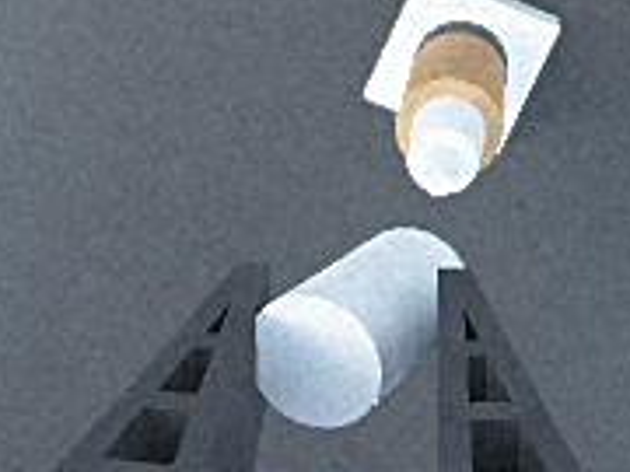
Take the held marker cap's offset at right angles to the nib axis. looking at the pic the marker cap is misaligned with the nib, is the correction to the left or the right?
to the right
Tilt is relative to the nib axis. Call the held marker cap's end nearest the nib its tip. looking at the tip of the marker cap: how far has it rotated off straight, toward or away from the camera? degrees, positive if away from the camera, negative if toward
+6°
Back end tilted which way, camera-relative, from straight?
Toward the camera.
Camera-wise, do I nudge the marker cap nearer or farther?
nearer
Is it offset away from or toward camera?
Away
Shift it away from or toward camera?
Toward
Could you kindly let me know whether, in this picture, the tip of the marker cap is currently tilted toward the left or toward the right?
The tip is tilted toward the right.
